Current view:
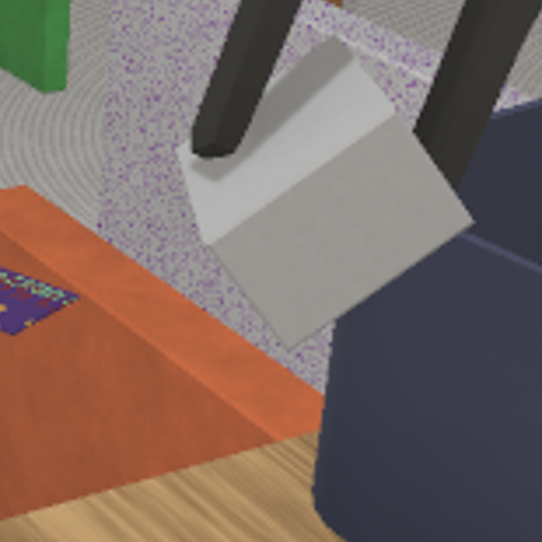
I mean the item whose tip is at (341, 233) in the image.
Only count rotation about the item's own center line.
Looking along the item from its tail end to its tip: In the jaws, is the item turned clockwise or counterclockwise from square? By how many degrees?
27 deg counterclockwise
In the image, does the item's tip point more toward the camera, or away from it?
Toward
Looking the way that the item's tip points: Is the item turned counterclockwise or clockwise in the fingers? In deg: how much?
27 deg counterclockwise
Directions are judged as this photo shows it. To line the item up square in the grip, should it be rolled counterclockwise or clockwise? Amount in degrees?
27 deg counterclockwise
